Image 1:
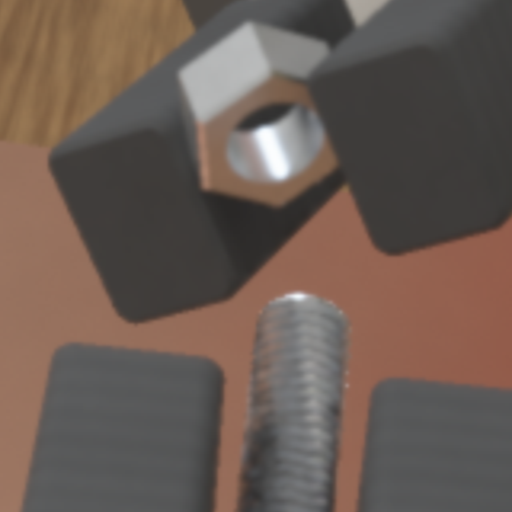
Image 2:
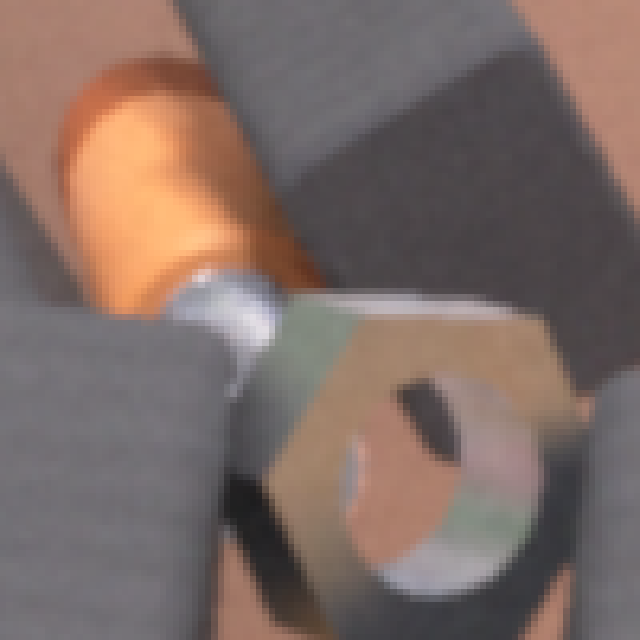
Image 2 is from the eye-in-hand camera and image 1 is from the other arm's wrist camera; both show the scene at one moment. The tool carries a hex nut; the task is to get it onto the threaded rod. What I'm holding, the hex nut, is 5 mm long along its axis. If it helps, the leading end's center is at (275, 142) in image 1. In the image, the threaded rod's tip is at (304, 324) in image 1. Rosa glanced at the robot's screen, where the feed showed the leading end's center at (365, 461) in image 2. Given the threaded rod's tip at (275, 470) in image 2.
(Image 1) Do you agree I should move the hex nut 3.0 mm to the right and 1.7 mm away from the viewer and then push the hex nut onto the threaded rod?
No. Tilt the hex nut's rear end 19° to the right and 8° toward the viewer, pivoting on its leading end. Then make that move, and slide it straight on.
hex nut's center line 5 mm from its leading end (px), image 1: (255, 93)
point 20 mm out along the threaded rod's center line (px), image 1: (327, 90)
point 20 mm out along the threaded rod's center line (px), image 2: (328, 614)
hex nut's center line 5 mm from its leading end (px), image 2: (440, 484)
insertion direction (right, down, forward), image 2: [-0.13, -0.32, 0.94]
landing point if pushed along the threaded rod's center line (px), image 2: (327, 376)
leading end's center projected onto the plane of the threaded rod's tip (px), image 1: (257, 300)
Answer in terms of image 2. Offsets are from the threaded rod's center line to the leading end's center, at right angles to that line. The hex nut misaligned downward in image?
No
